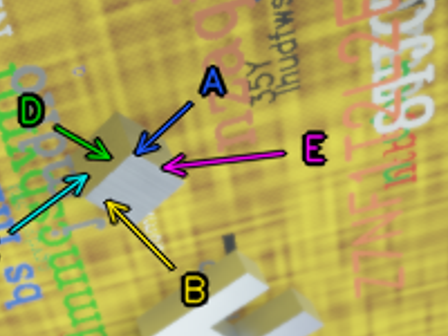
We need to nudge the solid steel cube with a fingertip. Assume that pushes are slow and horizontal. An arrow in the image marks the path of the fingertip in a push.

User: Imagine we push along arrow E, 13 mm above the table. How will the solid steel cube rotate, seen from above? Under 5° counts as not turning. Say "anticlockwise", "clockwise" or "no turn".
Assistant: no turn

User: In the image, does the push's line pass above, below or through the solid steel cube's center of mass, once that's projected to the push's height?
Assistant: Through it
